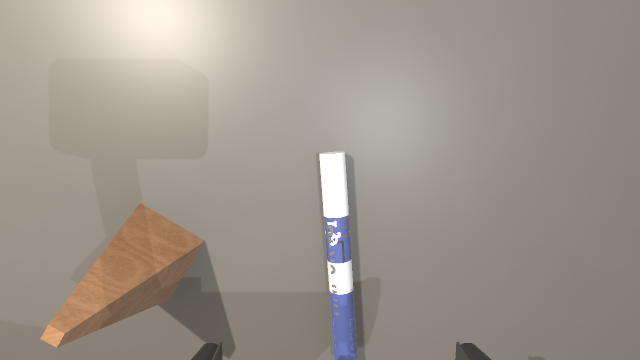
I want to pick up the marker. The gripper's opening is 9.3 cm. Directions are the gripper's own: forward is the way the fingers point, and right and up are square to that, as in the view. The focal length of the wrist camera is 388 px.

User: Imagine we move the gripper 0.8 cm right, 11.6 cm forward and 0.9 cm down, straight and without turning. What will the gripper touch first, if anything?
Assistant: The table

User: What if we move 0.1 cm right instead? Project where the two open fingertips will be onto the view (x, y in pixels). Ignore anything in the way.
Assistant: (225, 356) and (457, 356)

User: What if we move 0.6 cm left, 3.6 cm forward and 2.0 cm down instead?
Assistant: (228, 350) and (415, 350)

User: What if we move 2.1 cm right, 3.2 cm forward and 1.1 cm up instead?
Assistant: (282, 295) and (476, 295)

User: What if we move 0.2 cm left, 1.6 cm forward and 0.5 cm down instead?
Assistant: (226, 345) and (436, 345)

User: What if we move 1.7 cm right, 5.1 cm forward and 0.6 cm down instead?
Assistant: (276, 309) and (451, 309)

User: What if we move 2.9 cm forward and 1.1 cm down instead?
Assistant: (237, 341) and (432, 341)

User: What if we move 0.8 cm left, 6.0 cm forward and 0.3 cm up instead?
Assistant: (233, 286) and (402, 287)
